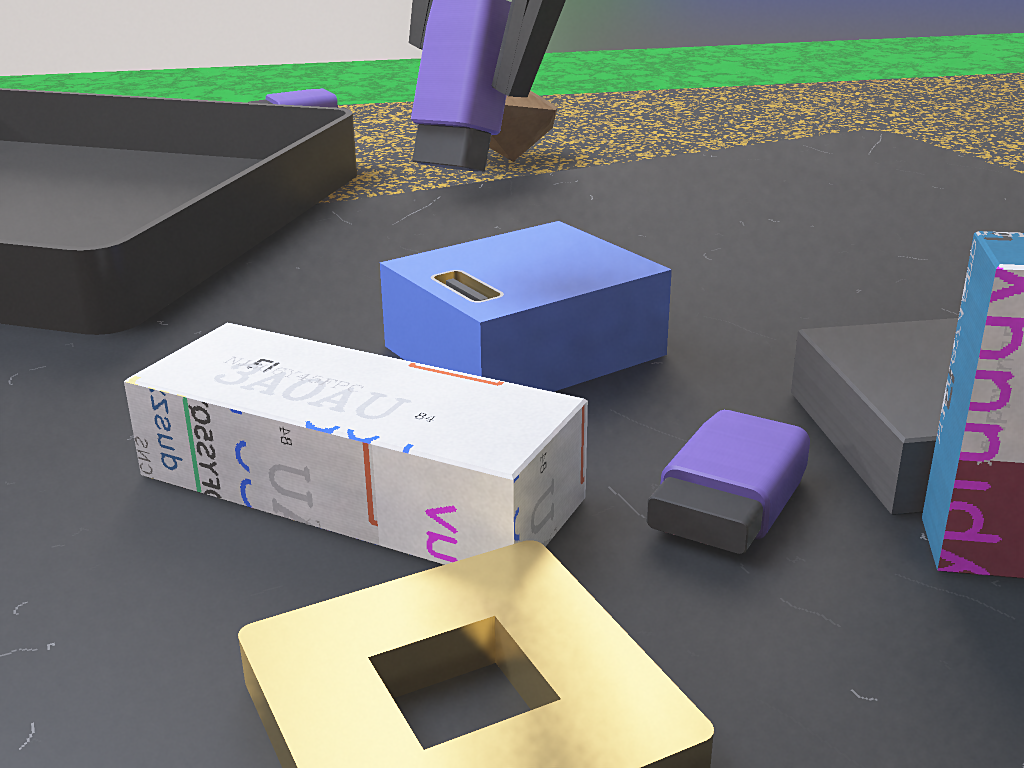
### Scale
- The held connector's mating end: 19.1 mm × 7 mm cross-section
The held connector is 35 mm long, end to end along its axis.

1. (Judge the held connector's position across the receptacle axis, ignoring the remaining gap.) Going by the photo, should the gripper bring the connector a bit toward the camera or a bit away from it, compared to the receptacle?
A bit away from the camera, 5 mm.
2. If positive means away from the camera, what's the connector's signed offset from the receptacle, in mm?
-5 mm
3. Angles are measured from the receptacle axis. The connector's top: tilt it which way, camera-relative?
Toward the camera.
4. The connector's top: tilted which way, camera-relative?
Away from the camera.
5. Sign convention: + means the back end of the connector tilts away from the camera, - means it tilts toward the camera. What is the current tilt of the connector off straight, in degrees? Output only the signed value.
+19
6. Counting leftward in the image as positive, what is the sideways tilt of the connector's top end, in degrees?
-12°
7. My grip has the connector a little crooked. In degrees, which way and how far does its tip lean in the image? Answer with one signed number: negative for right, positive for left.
12°
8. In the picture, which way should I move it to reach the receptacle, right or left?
right
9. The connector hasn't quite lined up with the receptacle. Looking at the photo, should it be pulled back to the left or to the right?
It should be pulled back to the right.
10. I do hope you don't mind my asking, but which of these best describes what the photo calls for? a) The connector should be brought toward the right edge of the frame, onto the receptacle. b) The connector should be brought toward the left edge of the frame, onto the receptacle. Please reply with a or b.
a
